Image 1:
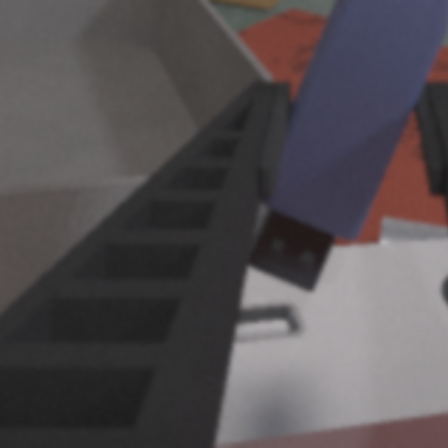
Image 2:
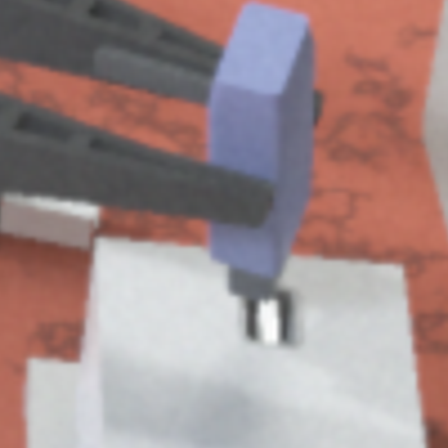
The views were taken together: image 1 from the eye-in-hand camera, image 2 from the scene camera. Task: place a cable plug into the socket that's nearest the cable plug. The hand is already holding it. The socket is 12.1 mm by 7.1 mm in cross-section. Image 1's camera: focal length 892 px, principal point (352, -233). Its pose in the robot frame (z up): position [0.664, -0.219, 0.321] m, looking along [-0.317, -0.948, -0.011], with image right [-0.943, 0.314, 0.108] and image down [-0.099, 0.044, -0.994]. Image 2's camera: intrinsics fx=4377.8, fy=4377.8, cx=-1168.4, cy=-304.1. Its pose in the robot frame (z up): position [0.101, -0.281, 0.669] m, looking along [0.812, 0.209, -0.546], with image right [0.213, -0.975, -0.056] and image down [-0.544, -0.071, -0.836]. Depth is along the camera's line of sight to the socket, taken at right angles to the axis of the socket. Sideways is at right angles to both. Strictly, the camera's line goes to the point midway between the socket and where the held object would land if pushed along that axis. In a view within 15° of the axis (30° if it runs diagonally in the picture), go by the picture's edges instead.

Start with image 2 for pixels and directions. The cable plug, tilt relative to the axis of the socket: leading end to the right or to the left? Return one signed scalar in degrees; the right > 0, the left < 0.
+4

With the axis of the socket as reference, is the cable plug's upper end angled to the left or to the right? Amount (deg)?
left, 4 deg

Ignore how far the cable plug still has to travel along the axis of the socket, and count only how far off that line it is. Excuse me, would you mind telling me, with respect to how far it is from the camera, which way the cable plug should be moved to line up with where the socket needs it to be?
Farther from the camera

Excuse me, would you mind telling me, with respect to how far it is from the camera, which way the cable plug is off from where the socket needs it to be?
Too near the camera
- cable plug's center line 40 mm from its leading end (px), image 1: (377, 43)
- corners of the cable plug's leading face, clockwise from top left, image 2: (248, 231), (294, 243), (270, 306), (224, 293)
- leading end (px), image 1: (281, 268)

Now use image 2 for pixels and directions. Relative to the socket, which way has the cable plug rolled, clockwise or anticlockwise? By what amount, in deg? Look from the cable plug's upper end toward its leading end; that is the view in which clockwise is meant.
clockwise, 18 deg
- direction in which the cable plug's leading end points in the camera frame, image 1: [-0.39, 0.92, 0.04]
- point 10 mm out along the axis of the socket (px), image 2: (278, 263)
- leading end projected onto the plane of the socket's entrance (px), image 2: (251, 321)
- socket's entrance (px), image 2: (270, 315)
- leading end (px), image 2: (259, 268)
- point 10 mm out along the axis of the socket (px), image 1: (266, 261)
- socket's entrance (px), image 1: (260, 321)
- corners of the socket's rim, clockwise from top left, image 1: (220, 311), (290, 304), (301, 331), (227, 339)

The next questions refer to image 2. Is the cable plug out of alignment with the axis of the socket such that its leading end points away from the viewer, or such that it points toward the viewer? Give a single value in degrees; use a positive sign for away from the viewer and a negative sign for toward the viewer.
+16

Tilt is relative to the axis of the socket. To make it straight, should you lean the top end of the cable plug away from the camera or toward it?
away
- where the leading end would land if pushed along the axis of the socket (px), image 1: (274, 331)

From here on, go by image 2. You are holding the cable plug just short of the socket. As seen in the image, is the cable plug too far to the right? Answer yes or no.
No
